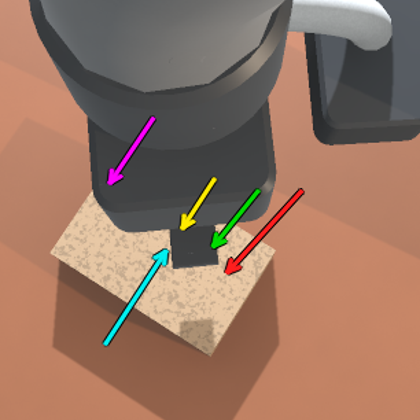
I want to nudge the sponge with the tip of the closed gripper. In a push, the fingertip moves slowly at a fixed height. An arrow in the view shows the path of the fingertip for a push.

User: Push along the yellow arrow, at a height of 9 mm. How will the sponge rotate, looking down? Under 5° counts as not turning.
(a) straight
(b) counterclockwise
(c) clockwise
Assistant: a
